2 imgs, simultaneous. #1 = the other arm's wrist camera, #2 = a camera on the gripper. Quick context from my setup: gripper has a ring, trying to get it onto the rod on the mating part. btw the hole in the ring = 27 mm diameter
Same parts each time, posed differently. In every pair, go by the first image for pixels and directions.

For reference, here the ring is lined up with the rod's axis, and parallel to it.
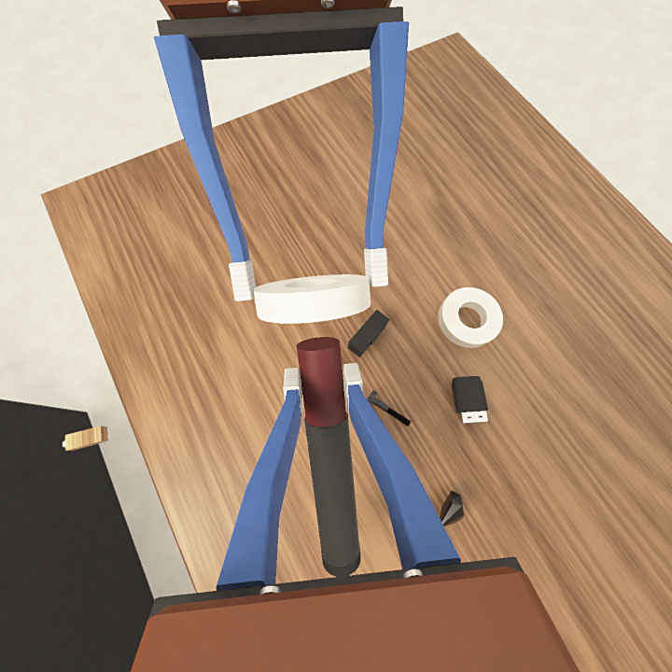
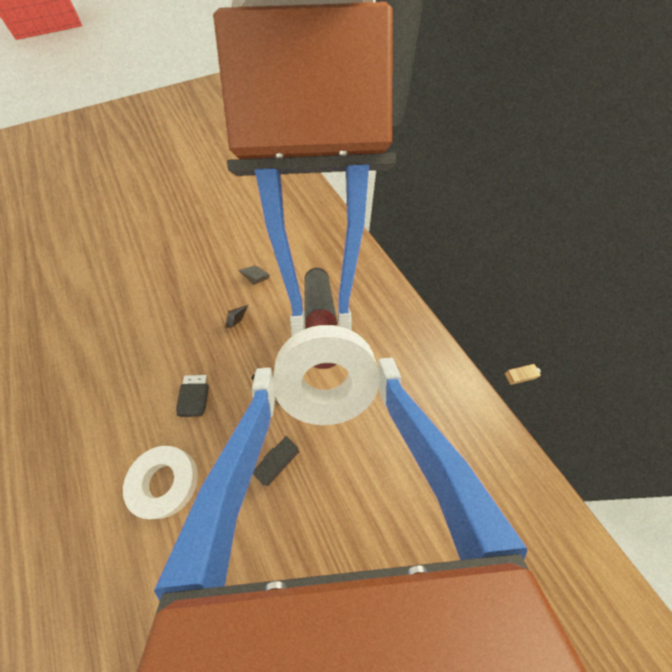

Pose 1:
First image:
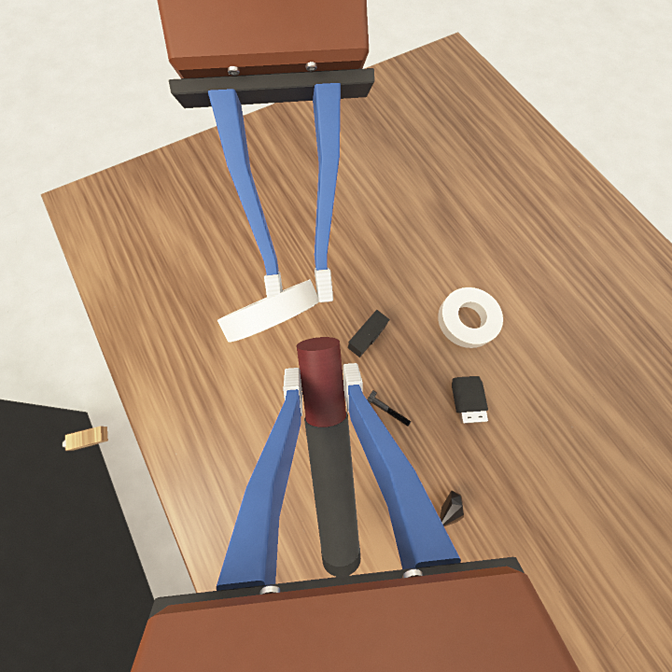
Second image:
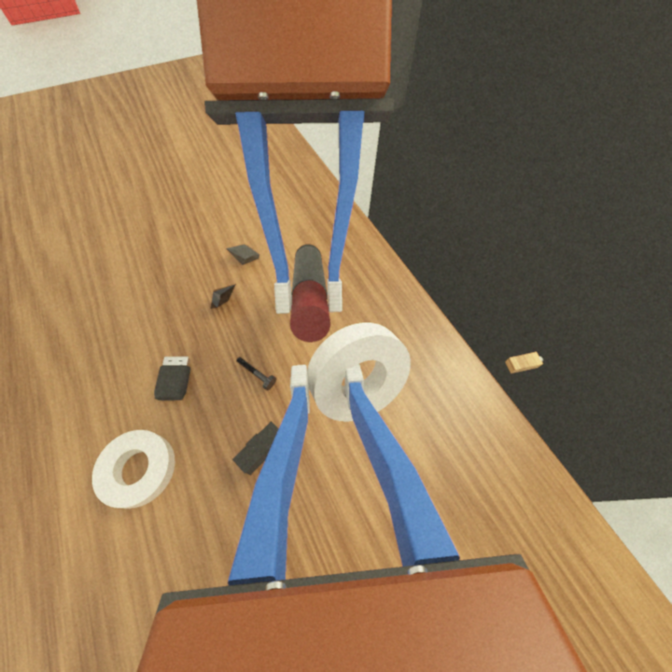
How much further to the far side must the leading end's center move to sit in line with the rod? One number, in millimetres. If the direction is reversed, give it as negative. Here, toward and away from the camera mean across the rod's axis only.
-25

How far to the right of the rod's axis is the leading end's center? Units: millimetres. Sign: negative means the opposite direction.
-22
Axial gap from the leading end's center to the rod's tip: 9 mm

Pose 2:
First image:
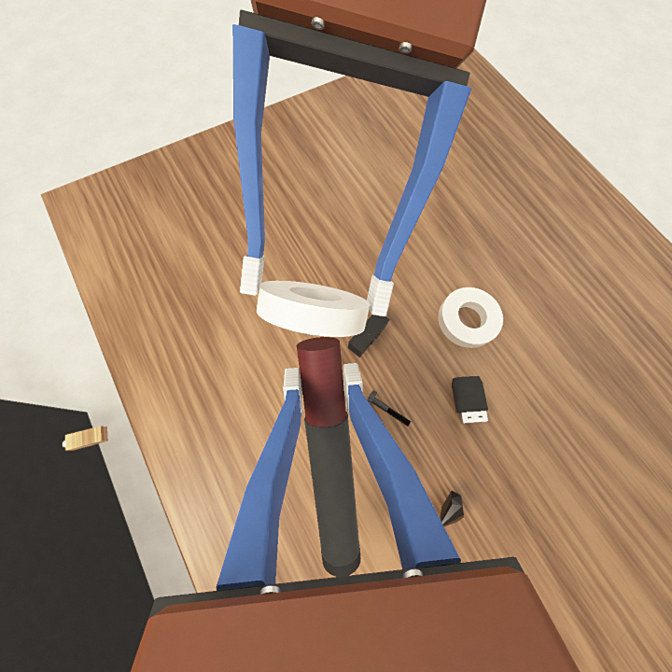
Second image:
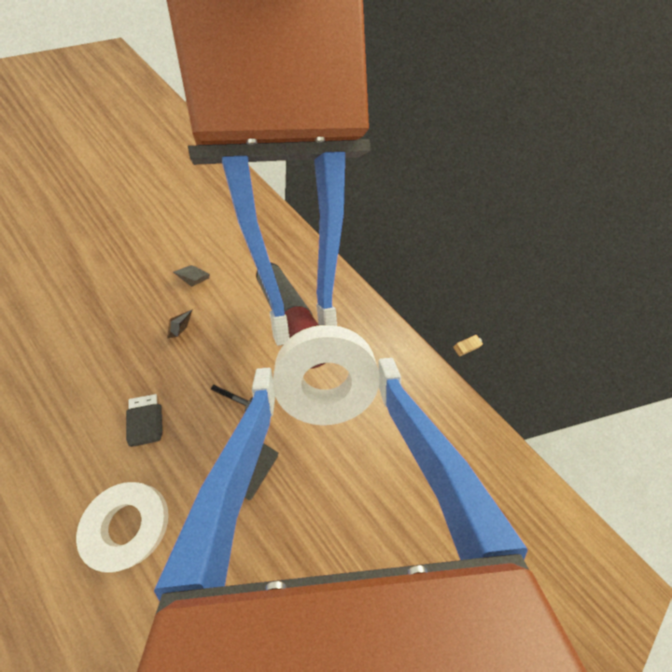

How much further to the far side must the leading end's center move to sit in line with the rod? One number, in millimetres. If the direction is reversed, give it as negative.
-5

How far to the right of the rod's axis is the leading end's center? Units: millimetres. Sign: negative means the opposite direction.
-2
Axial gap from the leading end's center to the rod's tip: 13 mm
